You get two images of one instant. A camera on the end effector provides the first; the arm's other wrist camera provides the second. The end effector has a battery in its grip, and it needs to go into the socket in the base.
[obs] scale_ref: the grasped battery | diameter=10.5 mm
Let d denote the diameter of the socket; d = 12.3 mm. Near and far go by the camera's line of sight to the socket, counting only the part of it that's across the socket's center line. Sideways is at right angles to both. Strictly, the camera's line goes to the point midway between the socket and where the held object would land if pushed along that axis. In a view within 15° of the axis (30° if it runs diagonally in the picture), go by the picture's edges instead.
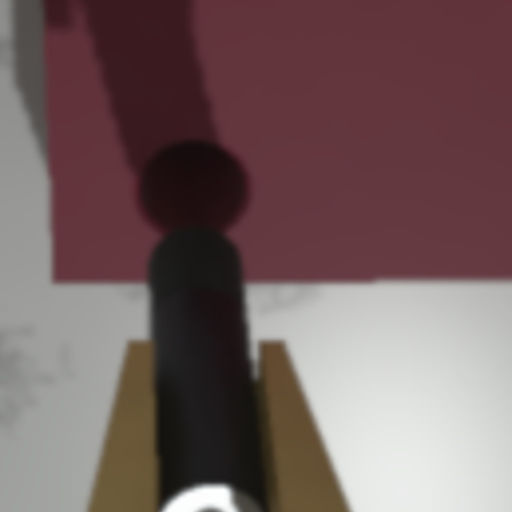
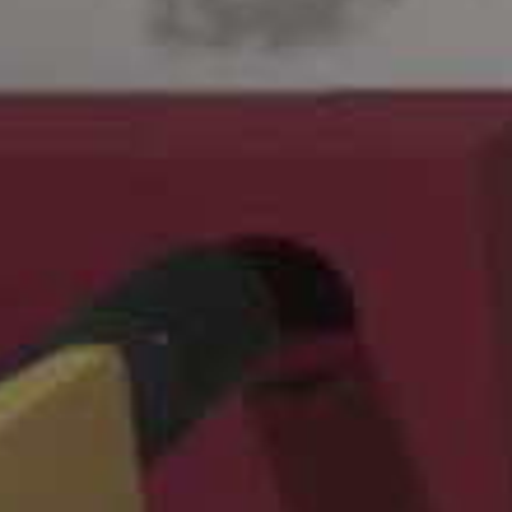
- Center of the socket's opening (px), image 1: [192, 190]
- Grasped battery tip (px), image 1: [194, 265]
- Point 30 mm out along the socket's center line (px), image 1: [203, 349]
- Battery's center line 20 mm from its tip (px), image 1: [202, 372]
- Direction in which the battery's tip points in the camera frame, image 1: [0.00, -0.62, 0.79]
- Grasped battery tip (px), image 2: [202, 314]
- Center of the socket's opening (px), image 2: [270, 319]
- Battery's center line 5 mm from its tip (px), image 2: [166, 343]
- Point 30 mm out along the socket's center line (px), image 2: [39, 503]
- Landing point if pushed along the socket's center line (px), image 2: [264, 268]
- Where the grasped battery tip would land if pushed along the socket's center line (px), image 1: [192, 220]
